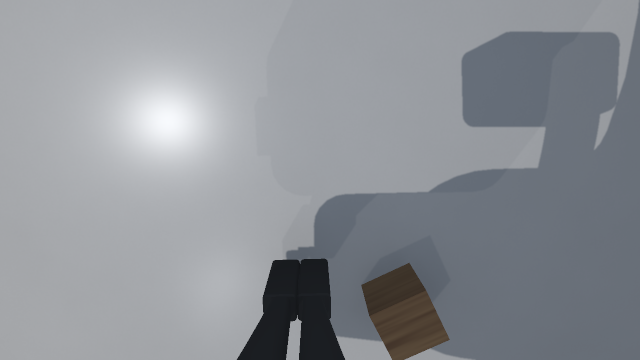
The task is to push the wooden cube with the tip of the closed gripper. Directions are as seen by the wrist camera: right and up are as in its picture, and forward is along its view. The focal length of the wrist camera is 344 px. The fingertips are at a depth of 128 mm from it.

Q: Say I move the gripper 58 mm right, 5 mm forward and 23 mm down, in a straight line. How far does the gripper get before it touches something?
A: About 18 mm

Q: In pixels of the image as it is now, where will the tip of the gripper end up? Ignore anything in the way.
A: (449, 324)
